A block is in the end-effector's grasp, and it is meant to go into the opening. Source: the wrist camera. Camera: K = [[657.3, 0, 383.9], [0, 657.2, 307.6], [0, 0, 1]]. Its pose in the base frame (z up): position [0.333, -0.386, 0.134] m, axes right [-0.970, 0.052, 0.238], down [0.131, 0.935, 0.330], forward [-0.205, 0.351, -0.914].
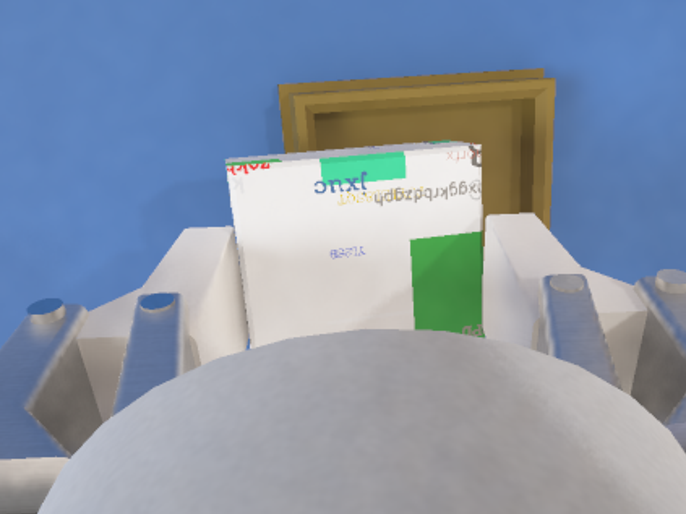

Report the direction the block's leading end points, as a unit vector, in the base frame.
[0.01, 0.05, -1.00]
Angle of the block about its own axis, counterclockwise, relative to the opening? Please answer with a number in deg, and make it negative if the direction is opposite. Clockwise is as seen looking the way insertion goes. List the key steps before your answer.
Across its leading end, its midline runs from (244, 270) to (445, 246)
Matched to the opening, that would run from (244, 270) to (445, 246)
So it's rolled about 0°
=> 0
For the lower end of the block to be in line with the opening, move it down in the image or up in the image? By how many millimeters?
Up, 4.5 mm
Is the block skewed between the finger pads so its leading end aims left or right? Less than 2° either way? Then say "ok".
Left
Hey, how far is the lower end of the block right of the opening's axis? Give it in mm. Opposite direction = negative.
-22.8
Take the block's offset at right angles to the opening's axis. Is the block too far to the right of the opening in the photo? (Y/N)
N
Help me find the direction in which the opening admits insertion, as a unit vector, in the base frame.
[0.00, 0.00, -1.00]
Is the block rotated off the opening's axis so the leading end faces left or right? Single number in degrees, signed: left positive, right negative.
0
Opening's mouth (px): (434, 220)
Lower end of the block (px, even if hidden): (348, 258)
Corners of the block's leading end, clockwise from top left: (230, 162), (442, 144), (449, 339), (257, 368)
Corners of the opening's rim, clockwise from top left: (314, 114), (539, 98), (533, 309), (334, 337)
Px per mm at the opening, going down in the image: 4.2
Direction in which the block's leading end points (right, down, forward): [-0.24, -0.28, 0.93]
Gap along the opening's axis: 11.6 mm
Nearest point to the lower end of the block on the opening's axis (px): (450, 231)
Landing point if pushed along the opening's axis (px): (338, 245)
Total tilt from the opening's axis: 3°
